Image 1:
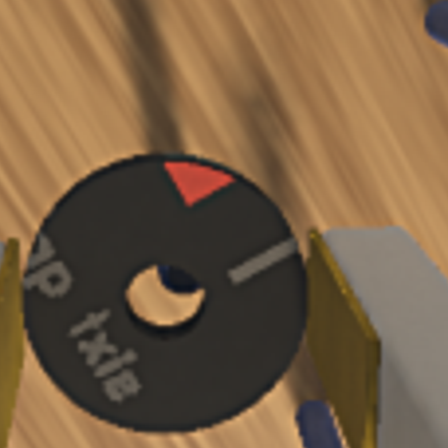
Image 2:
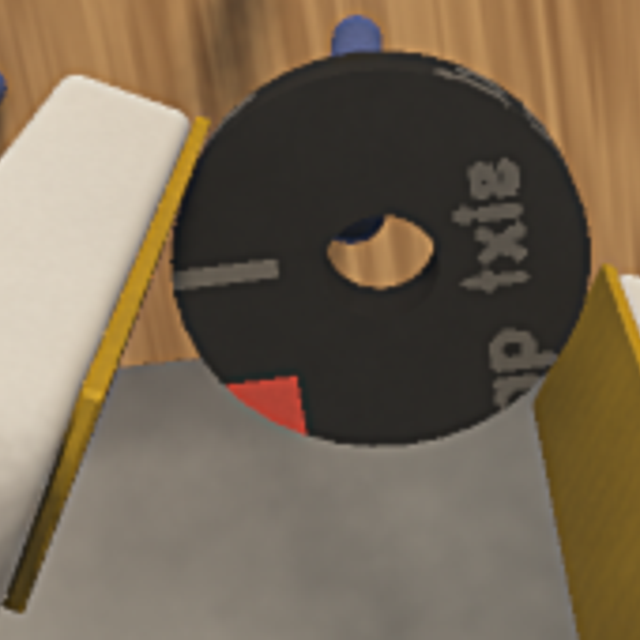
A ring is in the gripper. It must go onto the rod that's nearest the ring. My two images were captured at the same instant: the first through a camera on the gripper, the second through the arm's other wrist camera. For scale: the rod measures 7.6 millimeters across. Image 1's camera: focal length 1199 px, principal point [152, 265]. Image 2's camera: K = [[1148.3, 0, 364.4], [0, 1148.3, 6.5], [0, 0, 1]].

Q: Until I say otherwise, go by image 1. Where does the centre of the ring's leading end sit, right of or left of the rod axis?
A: left
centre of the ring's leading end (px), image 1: [165, 289]
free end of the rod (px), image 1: [183, 274]
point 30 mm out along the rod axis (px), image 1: [192, 351]
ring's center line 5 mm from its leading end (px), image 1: [165, 301]
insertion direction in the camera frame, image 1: [-0.01, -0.31, 0.95]
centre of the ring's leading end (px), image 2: [379, 238]
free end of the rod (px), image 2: [350, 217]
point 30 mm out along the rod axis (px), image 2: [344, 392]
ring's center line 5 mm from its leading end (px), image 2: [381, 263]
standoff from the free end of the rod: 4.1 mm
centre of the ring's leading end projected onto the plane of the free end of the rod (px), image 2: [379, 220]
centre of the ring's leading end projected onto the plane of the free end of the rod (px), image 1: [164, 280]
